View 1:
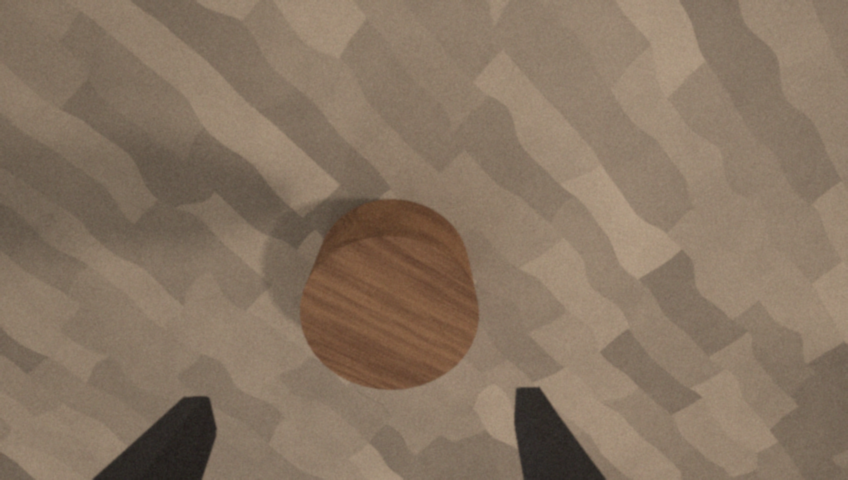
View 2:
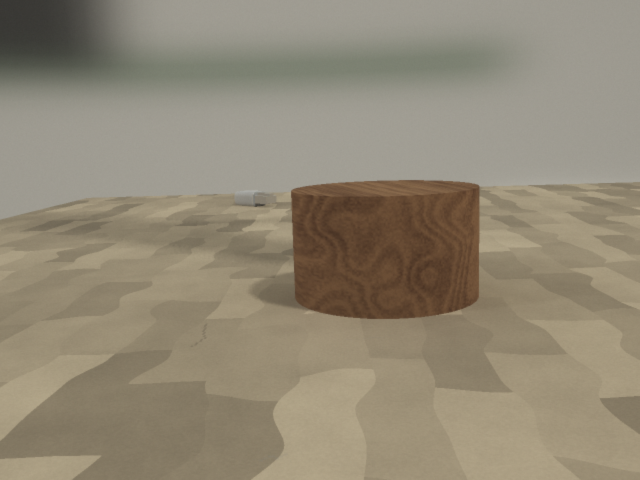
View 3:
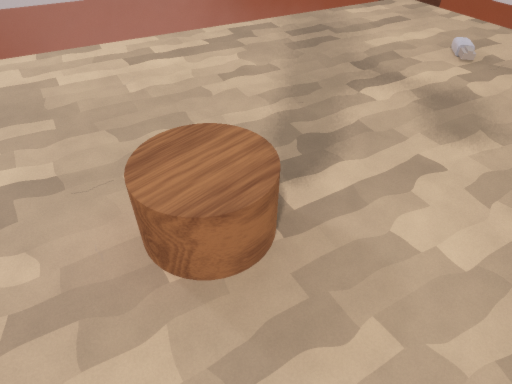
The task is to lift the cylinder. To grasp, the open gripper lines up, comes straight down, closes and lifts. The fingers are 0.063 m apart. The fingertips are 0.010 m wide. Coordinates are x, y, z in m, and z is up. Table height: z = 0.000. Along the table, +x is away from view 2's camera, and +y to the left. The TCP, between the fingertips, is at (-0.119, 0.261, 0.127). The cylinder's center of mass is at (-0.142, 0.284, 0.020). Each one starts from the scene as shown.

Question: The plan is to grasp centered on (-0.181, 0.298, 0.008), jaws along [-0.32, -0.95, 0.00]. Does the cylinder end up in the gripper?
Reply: No

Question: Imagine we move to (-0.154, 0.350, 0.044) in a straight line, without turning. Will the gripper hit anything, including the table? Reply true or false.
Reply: false

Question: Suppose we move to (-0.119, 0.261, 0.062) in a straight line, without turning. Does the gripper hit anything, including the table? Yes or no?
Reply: No
